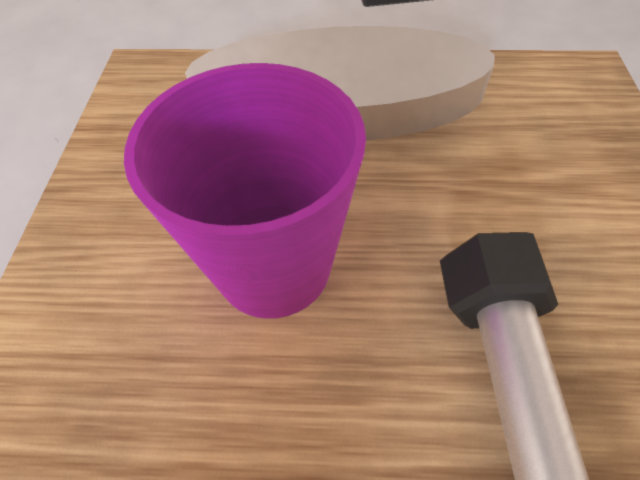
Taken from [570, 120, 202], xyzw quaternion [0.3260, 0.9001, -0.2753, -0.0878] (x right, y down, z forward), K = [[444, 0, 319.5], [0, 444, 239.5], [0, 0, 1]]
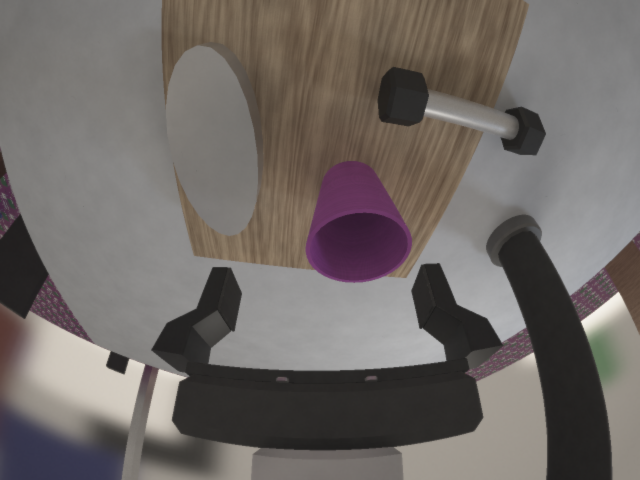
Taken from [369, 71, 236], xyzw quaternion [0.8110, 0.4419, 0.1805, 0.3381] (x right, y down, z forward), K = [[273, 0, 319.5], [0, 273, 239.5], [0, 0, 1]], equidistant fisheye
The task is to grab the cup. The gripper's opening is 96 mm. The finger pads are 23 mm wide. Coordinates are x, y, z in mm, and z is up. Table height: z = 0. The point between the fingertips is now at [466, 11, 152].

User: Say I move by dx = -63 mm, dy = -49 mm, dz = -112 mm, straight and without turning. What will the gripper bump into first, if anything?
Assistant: Nothing
